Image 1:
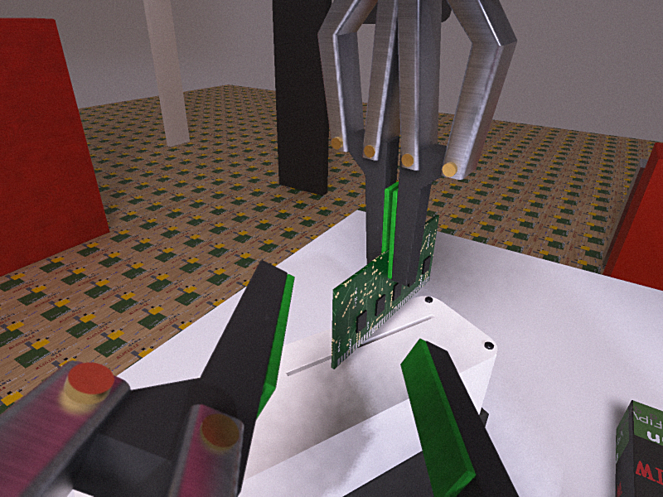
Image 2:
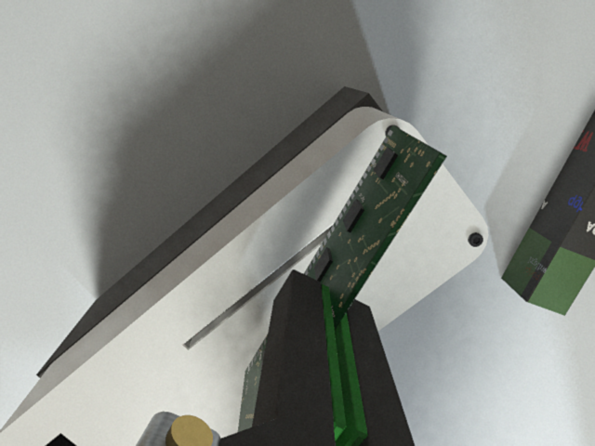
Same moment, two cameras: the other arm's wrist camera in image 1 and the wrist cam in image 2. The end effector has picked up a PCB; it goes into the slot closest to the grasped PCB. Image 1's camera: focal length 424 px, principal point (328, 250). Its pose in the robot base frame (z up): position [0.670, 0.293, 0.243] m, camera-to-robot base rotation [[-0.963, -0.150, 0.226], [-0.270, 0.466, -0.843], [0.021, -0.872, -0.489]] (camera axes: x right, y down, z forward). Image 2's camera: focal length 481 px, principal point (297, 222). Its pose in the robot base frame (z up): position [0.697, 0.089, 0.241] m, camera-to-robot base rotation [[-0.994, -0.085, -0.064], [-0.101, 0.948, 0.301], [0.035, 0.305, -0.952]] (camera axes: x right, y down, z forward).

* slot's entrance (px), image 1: (367, 342)
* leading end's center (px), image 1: (386, 318)
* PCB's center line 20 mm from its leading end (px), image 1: (390, 282)
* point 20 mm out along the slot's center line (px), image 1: (370, 307)
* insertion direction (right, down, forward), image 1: [-0.02, 0.87, 0.49]
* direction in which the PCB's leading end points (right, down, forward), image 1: [-0.01, 0.87, 0.50]
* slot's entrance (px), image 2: (286, 266)
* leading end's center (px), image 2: (315, 259)
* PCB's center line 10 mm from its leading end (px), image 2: (317, 274)
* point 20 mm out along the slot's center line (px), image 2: (287, 297)
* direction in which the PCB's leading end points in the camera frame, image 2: [-0.03, -0.32, 0.95]
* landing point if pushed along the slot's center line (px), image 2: (313, 246)
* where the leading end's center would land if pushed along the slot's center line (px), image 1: (385, 335)
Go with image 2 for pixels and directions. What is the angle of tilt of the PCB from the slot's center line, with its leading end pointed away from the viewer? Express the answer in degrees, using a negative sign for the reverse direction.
-1
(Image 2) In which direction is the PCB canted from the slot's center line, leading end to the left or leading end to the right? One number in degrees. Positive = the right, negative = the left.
+1
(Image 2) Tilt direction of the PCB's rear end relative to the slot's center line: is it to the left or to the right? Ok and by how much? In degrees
left, 1°
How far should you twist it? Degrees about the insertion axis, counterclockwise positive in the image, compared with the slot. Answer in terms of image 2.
-21
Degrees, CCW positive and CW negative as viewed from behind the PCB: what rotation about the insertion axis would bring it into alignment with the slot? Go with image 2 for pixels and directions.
-21°
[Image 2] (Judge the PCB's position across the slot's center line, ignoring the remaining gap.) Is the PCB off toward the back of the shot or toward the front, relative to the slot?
Toward the front
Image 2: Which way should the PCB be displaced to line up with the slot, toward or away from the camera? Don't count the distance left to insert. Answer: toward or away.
away
